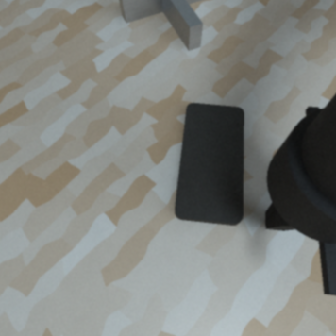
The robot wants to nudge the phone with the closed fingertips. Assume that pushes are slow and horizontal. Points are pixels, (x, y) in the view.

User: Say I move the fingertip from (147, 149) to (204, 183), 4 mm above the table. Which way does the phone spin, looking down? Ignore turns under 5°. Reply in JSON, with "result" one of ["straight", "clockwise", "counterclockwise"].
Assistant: {"result": "counterclockwise"}
